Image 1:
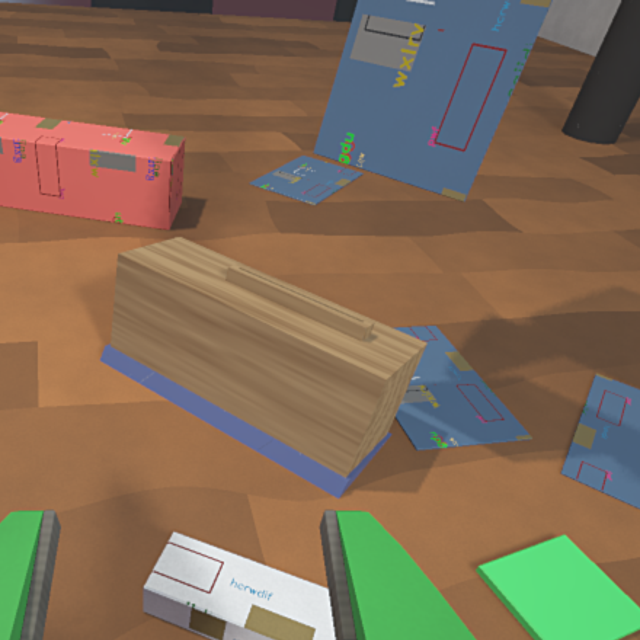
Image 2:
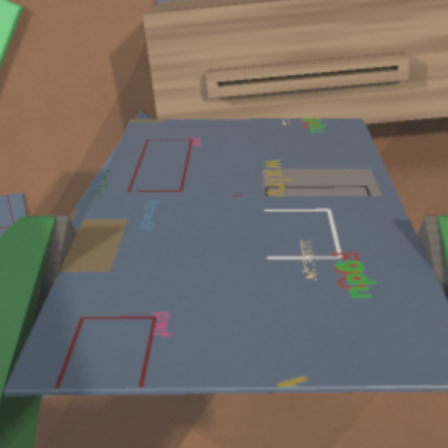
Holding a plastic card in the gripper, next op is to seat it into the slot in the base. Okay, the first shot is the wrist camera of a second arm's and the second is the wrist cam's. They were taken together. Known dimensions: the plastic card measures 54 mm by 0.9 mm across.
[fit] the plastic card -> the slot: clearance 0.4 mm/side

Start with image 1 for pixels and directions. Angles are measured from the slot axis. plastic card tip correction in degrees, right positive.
2
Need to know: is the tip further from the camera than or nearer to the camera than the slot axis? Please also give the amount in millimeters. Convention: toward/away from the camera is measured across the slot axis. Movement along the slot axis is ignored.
Nearer, 7.1 mm
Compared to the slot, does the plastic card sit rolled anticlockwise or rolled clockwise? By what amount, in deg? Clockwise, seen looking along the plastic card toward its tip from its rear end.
Clockwise, 5°
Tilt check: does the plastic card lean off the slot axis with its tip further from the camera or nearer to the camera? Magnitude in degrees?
Nearer, 5°
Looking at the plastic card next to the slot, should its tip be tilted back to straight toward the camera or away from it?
Its tip should be tilted back away from the camera.
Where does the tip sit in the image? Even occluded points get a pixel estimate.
(383, 176)
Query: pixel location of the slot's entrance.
(298, 293)
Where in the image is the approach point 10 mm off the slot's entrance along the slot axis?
(305, 268)
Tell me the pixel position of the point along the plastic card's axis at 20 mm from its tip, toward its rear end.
(409, 105)
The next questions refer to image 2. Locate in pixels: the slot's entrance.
(307, 76)
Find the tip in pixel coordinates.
(246, 120)
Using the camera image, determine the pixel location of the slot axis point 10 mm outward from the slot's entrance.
(310, 83)
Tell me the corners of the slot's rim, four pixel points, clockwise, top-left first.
(219, 81), (396, 65), (396, 71), (219, 87)
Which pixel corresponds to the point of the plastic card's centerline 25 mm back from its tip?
(246, 164)
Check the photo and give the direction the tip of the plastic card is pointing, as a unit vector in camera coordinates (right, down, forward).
[-0.01, -0.38, 0.92]
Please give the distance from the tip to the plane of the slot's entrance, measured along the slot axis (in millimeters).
47.1 mm
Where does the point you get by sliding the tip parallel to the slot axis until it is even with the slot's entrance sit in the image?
(248, 79)
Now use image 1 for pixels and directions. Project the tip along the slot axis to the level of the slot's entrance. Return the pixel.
(338, 312)
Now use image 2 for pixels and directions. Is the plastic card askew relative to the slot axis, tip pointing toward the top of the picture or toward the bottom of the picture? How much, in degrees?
Up, 5°
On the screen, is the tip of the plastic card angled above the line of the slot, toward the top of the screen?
Yes
